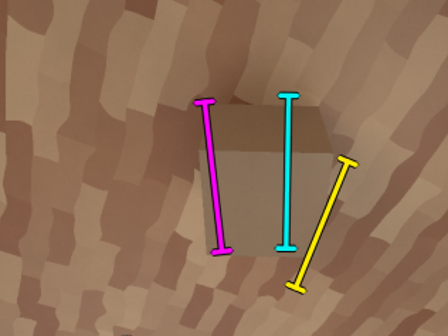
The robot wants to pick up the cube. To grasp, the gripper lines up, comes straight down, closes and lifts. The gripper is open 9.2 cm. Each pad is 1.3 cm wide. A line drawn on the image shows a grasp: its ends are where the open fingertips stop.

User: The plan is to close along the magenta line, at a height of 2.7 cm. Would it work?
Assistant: Yes.
